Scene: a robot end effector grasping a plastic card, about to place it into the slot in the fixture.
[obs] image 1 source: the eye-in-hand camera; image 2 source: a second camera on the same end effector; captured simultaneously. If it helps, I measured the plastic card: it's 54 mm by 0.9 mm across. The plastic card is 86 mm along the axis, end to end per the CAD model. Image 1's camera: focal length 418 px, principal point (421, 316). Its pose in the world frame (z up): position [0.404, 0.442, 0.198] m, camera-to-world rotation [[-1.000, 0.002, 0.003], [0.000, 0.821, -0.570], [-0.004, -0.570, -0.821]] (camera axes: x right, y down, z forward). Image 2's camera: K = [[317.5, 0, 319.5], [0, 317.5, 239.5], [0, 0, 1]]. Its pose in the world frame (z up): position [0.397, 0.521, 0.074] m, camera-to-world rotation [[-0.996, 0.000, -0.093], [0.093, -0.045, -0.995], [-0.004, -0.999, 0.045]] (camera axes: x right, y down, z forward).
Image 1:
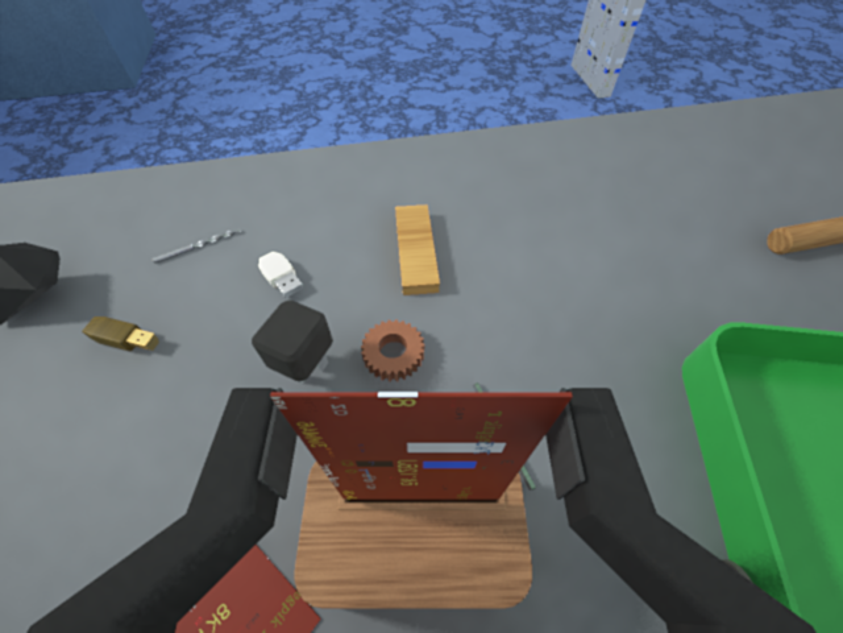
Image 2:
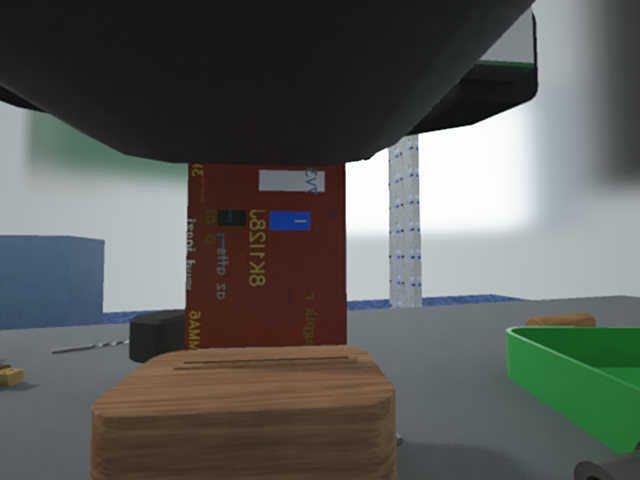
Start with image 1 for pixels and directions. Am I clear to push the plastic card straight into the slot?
Yes. It's lined up and straight, so slide it straight in.
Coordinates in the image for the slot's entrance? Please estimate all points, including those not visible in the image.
(422, 499)
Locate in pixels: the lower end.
(421, 498)
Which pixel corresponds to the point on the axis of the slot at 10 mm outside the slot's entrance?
(421, 493)
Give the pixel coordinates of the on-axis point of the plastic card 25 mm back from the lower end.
(421, 479)
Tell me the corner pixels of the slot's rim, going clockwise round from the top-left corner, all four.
(345, 496), (498, 496), (498, 502), (345, 503)
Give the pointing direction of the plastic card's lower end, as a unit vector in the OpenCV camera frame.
[0.00, 0.57, 0.82]
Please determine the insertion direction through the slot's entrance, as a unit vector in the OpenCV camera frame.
[0.00, 0.57, 0.82]
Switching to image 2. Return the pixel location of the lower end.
(267, 346)
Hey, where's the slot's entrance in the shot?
(268, 360)
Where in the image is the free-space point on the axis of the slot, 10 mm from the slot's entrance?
(268, 330)
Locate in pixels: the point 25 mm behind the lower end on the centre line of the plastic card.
(268, 272)
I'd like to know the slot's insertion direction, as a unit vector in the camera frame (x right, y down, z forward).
[0.00, 1.00, -0.04]
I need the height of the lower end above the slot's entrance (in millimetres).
4.5
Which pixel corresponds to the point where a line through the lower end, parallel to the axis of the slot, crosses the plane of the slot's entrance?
(267, 360)
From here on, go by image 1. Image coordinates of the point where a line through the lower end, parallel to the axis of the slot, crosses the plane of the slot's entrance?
(421, 500)
